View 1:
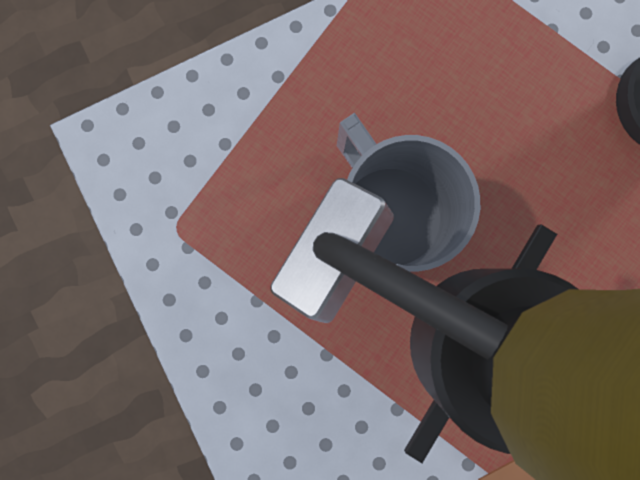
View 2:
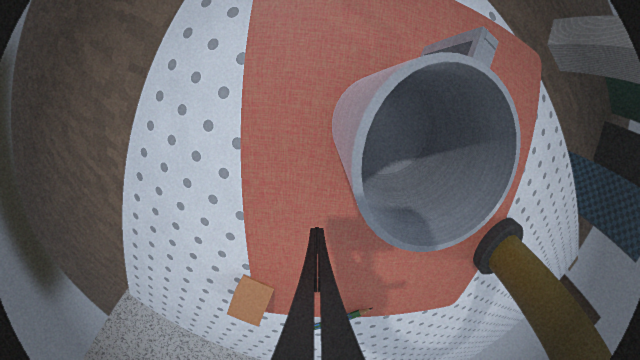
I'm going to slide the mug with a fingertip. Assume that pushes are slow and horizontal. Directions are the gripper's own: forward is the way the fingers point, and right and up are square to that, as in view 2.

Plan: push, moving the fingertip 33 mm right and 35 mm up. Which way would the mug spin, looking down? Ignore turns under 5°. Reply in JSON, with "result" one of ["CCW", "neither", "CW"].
{"result": "neither"}

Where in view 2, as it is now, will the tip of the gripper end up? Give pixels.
(377, 180)
